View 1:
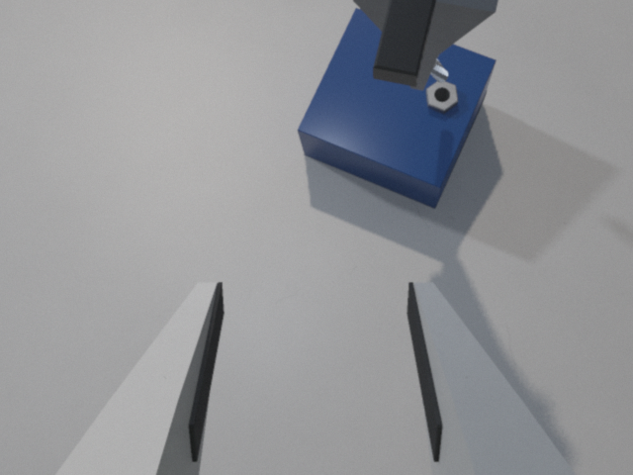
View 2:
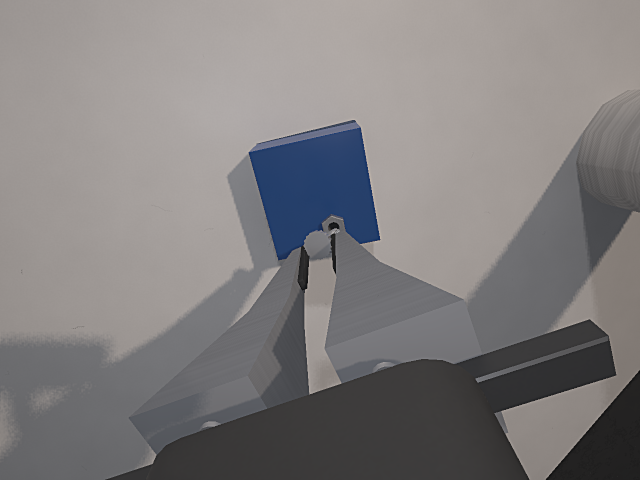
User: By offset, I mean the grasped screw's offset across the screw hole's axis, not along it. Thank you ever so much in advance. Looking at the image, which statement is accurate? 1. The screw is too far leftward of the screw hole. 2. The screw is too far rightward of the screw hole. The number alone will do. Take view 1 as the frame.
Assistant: 1
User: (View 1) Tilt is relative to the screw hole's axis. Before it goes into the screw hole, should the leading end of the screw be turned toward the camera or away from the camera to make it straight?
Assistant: toward
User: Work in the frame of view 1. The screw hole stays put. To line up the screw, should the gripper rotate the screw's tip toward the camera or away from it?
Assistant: Rotate the tip 11° toward the camera.
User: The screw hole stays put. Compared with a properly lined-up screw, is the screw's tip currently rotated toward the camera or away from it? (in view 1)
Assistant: The tip is rotated 11° away from the camera.
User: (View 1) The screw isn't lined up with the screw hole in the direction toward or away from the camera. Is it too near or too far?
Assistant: Too far
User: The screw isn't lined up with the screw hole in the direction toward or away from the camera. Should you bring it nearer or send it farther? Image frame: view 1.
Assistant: Nearer
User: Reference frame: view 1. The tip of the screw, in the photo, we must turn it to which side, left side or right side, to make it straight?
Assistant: left
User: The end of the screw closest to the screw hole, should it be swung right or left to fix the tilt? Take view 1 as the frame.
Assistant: It should be swung left.
